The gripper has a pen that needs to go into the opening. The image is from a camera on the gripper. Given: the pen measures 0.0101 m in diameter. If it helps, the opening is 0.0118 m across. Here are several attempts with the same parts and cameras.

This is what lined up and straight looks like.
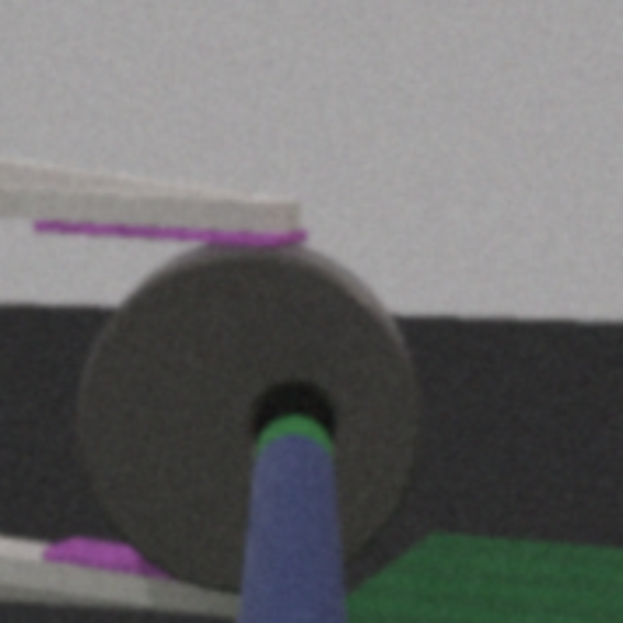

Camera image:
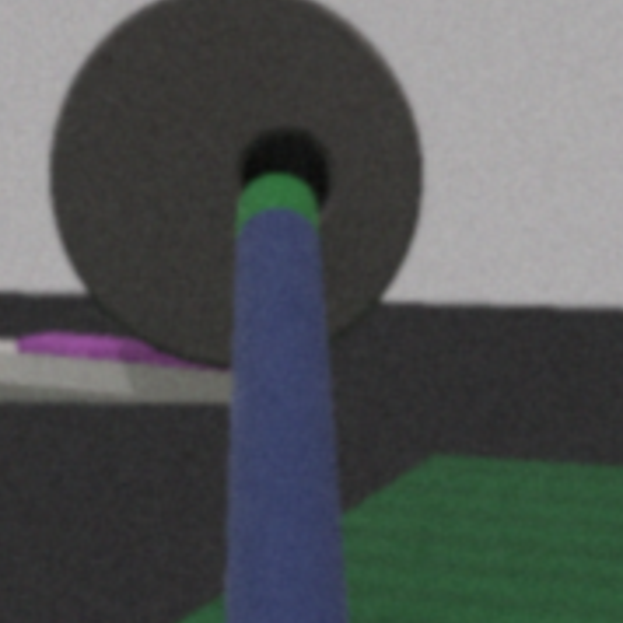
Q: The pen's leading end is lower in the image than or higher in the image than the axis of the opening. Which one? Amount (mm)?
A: Lower, 2.9 mm

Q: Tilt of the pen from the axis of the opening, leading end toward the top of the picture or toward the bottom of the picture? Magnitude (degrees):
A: Up, 14°
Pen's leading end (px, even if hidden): (277, 211)
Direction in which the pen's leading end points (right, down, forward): [-0.01, -0.53, 0.85]

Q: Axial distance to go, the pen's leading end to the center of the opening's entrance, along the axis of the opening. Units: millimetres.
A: Unclear from nearly end-on: probably 0 to 23 mm. A side view would help.

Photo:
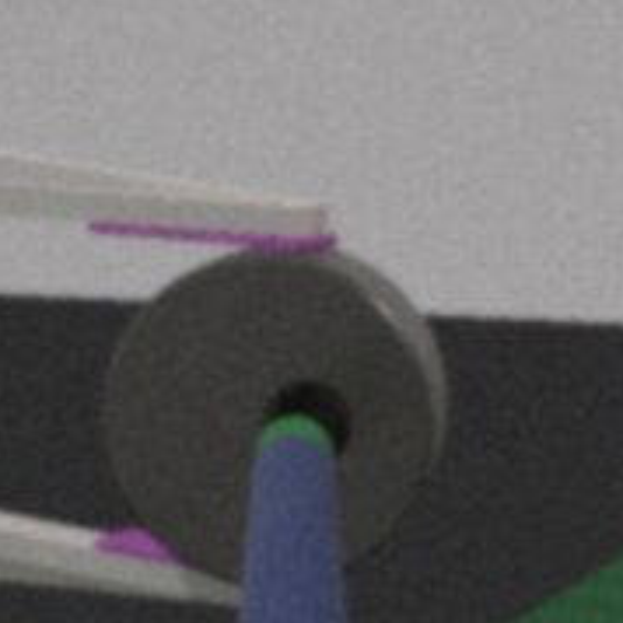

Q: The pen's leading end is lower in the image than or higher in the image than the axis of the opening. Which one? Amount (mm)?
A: Higher, 1.0 mm

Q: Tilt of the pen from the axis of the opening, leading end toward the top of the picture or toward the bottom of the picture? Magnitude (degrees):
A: 0°
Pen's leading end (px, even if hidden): (294, 453)
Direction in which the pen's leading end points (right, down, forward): [0.01, -0.31, 0.95]

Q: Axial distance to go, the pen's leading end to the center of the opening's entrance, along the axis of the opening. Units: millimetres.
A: Unclear from nearly end-on: probably 9 to 39 mm. A side view would help.

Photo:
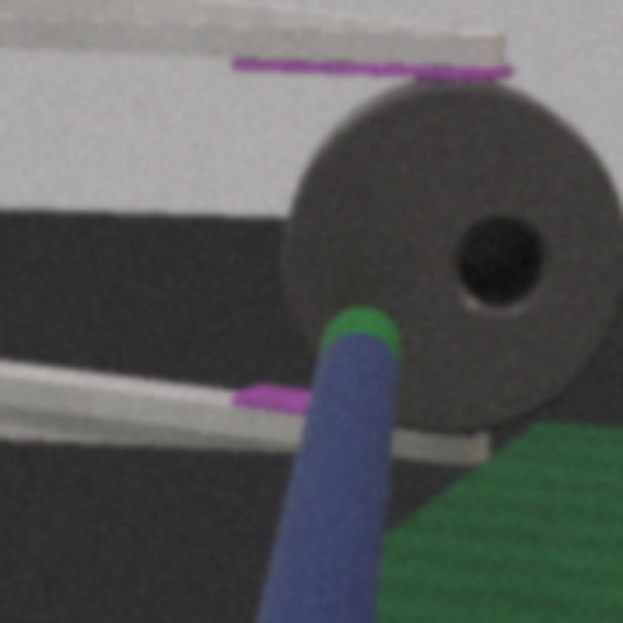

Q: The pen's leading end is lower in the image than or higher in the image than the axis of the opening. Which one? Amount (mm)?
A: Lower, 6.3 mm

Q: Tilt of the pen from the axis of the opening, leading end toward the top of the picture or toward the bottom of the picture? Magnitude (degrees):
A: Up, 4°
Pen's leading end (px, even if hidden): (362, 344)
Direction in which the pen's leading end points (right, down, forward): [0.08, -0.42, 0.91]

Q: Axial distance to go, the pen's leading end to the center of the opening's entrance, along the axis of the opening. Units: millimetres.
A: Unclear from nearly end-on: probably 11 to 41 mm. A side view would help.

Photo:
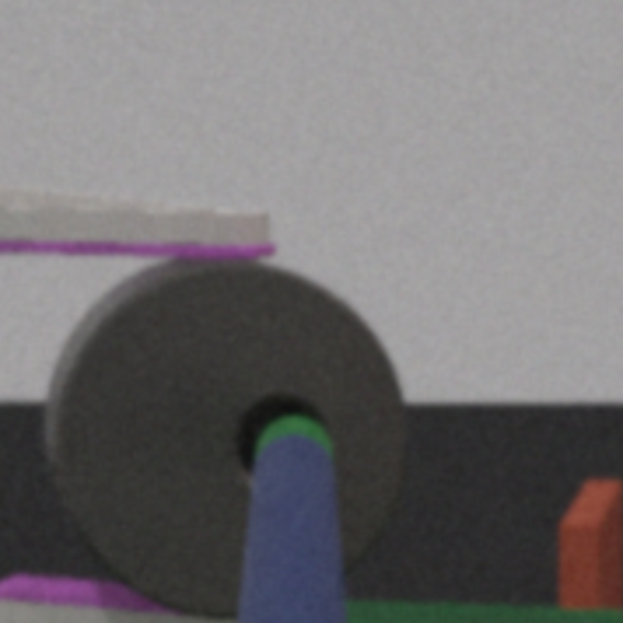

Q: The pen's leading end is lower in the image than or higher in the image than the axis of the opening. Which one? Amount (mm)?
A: Higher, 0.2 mm

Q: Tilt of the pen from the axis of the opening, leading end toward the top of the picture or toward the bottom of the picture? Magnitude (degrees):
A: Up, 2°
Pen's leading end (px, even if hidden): (294, 453)
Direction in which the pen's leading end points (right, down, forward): [0.01, -0.31, 0.95]

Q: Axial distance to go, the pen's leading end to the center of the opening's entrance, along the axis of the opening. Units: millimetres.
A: Unclear from nearly end-on: probably 0 to 23 mm. A side view would help.
